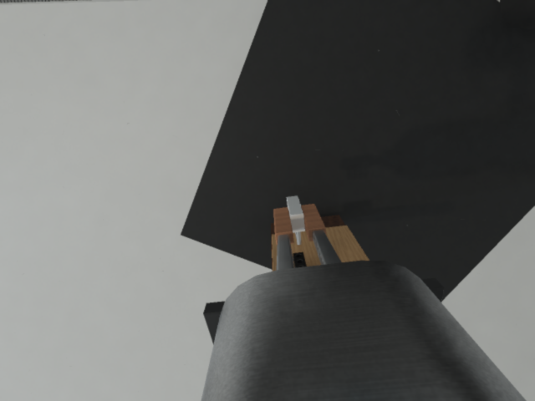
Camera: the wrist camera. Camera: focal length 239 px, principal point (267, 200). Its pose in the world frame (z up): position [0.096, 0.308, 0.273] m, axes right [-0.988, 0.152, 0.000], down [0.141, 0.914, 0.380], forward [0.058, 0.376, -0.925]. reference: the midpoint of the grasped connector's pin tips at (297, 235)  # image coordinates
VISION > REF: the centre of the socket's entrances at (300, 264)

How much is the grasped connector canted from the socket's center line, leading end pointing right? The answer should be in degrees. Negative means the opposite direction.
0
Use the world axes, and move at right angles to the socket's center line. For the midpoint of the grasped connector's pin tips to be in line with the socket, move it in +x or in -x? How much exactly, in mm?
+x, 0.2 mm
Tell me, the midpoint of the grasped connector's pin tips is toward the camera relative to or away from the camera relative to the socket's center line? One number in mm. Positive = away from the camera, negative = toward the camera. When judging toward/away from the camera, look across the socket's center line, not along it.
-0.3
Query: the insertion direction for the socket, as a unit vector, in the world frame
[0.01, 1.00, 0.00]
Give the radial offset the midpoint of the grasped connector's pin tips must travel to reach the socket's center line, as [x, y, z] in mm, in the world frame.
[0.2, 0.0, -0.3]
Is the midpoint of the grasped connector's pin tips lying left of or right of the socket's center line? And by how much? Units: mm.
right, 0.2 mm
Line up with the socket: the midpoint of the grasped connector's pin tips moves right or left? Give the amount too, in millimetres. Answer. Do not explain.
left, 0.2 mm
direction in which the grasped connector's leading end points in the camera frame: [0.14, 0.92, 0.38]
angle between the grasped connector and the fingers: 90°
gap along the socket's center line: 27.6 mm
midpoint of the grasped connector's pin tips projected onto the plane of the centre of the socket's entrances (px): (300, 264)
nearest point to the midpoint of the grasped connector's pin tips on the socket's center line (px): (297, 234)
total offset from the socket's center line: 0.3 mm
